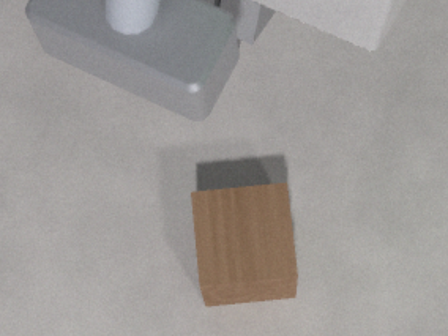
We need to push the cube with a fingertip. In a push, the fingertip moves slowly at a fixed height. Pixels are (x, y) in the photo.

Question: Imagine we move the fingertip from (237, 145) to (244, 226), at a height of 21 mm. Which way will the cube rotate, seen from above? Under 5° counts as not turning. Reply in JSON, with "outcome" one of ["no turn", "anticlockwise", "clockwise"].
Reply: {"outcome": "no turn"}

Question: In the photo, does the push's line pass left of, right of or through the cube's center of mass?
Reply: Through it

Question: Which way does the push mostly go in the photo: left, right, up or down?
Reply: down
